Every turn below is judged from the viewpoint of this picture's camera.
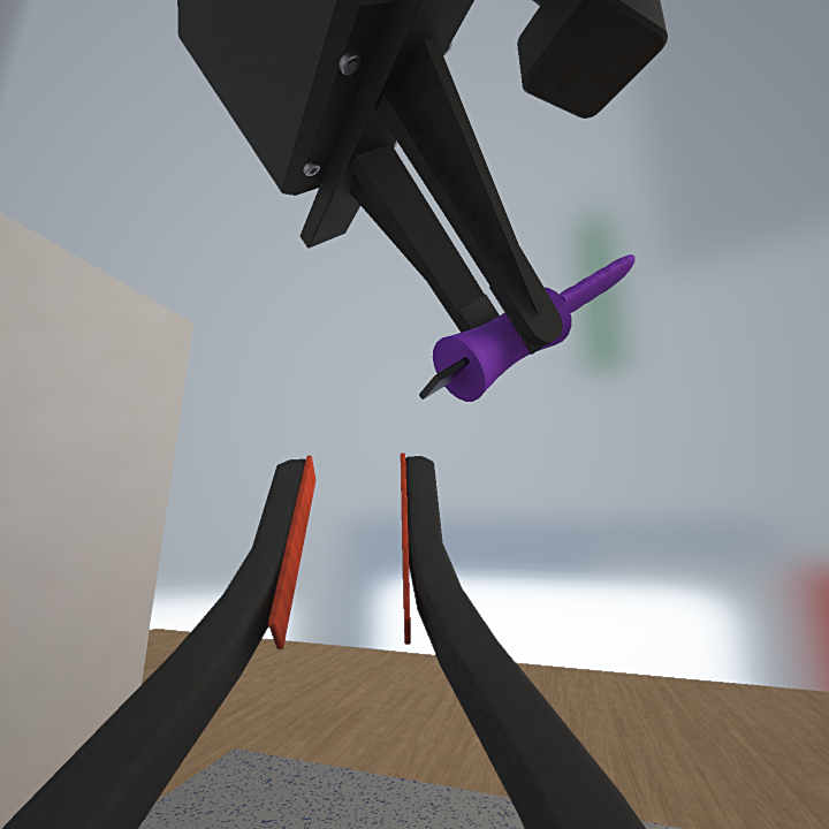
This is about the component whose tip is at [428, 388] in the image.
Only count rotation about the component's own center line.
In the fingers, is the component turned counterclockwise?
Yes
